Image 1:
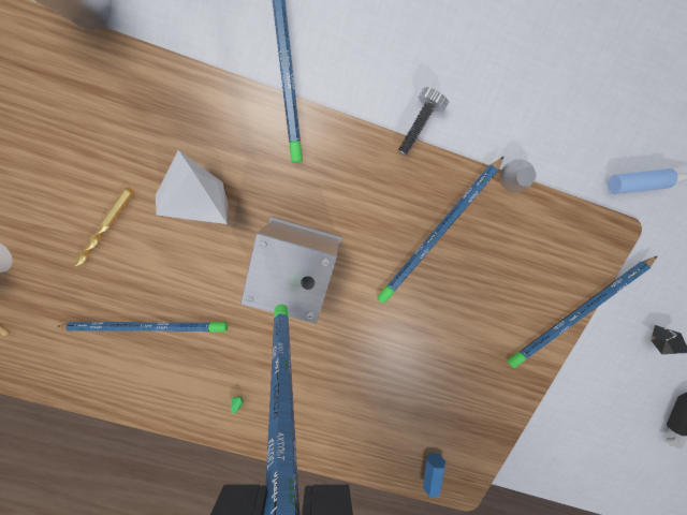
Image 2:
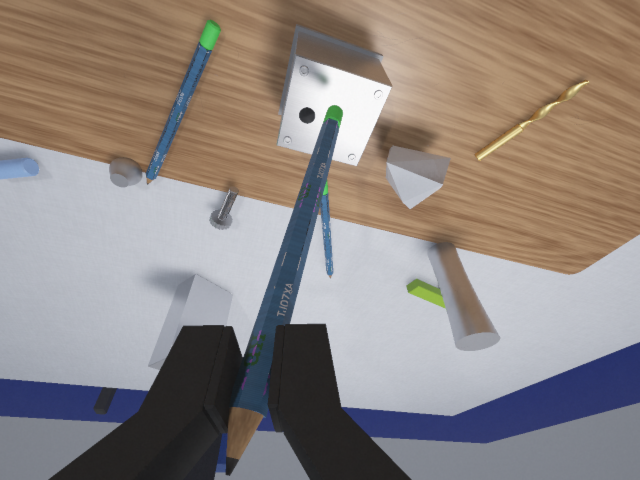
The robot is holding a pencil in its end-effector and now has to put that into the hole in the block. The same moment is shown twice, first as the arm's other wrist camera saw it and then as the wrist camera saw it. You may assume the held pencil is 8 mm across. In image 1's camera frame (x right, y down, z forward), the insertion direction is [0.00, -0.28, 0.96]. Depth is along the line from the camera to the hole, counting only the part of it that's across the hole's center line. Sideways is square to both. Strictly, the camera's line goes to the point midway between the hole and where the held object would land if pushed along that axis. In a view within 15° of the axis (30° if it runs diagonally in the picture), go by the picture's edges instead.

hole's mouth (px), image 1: x=307, y=282
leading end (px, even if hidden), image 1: x=281, y=310
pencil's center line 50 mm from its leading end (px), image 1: x=281, y=355
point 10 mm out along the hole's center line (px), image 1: x=306, y=288
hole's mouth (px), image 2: x=307, y=115
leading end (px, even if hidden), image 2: x=335, y=112
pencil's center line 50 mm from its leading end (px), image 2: x=316, y=177
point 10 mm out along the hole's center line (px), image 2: x=306, y=124
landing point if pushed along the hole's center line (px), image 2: x=333, y=96
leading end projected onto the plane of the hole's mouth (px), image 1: x=286, y=297

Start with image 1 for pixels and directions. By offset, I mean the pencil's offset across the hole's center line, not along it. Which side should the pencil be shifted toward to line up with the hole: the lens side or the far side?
the lens side

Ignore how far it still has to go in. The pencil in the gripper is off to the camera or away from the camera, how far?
Away from the camera, 13.8 mm.

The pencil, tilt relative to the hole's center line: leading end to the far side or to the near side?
far side

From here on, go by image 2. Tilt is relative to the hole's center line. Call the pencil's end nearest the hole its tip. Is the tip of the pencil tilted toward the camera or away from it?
toward
